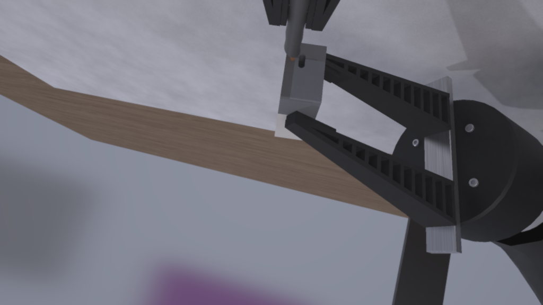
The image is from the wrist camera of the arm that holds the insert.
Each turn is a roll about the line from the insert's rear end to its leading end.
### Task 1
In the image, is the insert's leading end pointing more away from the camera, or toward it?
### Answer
away
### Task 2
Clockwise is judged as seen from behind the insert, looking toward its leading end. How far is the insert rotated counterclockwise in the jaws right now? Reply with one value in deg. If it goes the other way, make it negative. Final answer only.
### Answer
22
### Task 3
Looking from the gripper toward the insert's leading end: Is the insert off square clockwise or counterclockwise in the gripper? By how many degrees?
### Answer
counterclockwise, 22 deg
